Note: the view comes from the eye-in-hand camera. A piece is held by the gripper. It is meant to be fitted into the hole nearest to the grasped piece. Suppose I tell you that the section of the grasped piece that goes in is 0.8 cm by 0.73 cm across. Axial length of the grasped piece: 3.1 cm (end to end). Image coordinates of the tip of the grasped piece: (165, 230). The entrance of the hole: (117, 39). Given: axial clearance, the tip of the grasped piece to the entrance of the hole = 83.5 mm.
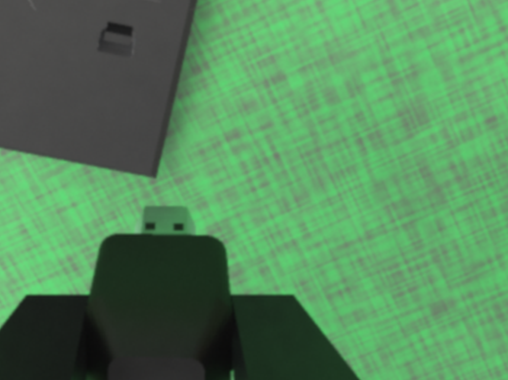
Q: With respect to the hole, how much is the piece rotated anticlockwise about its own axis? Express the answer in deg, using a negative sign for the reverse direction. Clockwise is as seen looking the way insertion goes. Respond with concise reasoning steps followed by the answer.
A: Across its leading end, its midline runs from (135, 230) to (195, 231)
Matched to the hole, that would run from (136, 224) to (195, 236)
So it's rolled about 12° anticlockwise
Answer: 12

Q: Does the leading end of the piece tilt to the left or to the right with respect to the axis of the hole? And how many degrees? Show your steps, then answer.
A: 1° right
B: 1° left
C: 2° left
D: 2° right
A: Leading end at (165, 230)
20 mm back along its center line: (160, 323)
If it were straight, that would be at (167, 328)
The difference has a component of 7.1 px to the left
At about 9.29 px/mm, that's 7.1 / 9.29 = 0.8 mm
Its back end leans asin(0.8 / 20) = 2° that way, so its leading end points to the right
Answer: D
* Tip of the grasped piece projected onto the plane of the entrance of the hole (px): (163, 43)
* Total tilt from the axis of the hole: 3°
